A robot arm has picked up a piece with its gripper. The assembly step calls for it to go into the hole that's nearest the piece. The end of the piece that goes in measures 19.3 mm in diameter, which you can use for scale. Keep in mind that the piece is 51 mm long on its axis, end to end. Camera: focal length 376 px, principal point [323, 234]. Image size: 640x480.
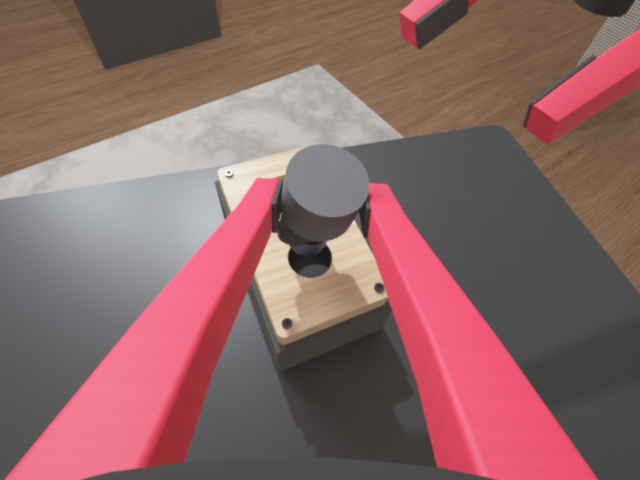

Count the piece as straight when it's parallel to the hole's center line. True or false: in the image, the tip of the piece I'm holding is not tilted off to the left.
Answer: False
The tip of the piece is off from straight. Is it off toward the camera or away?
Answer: away
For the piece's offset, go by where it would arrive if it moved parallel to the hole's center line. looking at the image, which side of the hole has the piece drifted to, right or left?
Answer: left
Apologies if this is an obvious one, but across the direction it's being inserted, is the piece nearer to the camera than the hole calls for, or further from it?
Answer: further
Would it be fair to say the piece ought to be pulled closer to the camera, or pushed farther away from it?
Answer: pulled
